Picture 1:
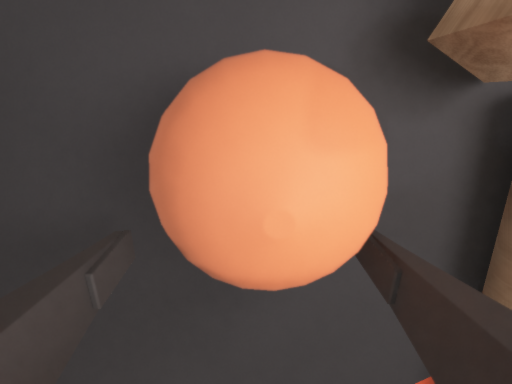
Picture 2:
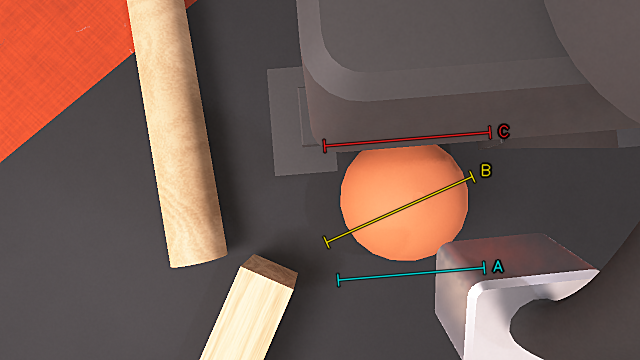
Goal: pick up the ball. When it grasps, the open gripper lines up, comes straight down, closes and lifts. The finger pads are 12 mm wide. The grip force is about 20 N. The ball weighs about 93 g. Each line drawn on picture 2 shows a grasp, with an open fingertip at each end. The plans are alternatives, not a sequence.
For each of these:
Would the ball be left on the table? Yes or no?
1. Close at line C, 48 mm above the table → Yes
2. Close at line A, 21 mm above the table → Yes
